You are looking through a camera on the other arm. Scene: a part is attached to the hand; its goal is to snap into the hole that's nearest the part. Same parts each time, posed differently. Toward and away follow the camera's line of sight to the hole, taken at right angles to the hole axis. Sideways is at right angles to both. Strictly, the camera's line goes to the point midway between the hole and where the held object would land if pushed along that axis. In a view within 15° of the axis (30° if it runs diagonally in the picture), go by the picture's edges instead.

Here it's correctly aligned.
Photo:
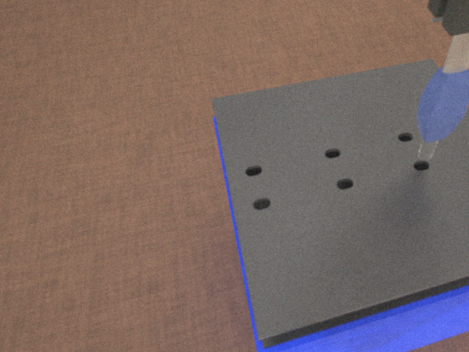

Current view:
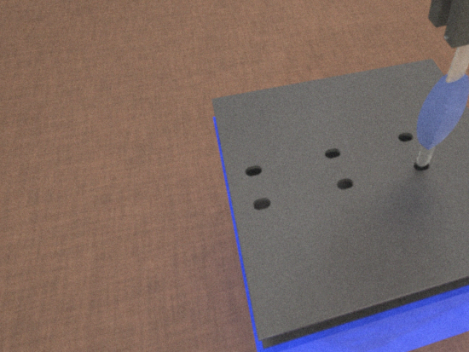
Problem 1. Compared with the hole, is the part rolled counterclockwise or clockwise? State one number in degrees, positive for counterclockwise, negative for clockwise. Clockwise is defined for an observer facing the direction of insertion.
22
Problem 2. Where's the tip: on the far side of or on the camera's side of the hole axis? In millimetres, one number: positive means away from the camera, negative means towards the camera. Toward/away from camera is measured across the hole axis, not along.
-0.4
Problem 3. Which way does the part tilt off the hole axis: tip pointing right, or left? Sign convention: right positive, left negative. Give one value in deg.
-1
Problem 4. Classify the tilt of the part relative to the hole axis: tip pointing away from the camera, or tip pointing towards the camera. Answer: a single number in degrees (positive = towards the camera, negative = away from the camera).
2
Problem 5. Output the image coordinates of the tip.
(422, 161)

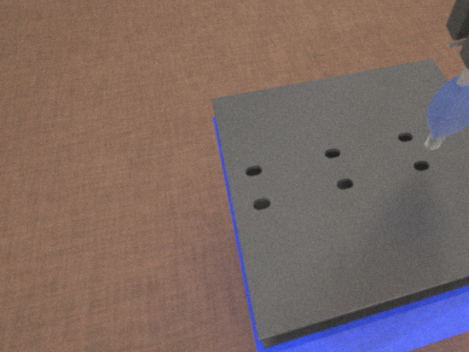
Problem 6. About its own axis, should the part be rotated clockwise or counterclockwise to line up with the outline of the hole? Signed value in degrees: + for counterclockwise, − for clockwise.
2
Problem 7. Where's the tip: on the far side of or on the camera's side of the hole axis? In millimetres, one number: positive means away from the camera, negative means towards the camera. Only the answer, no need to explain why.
3.1
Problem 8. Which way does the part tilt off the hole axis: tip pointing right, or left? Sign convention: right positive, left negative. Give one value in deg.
-6
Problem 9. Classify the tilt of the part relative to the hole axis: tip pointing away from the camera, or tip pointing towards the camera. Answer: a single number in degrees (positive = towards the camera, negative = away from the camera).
-14
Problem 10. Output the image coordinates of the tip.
(431, 145)

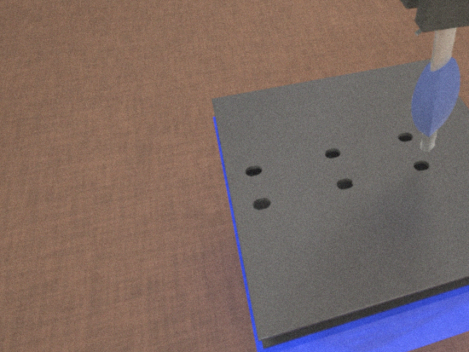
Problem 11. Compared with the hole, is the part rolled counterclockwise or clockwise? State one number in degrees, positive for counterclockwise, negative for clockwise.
26
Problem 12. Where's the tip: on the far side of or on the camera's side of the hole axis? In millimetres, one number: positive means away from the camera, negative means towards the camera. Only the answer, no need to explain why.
1.4
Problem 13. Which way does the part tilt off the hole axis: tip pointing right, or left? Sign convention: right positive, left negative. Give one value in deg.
6
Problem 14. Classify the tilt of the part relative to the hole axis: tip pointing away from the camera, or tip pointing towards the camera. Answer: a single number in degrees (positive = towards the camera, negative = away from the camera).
-8
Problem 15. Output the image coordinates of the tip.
(427, 146)
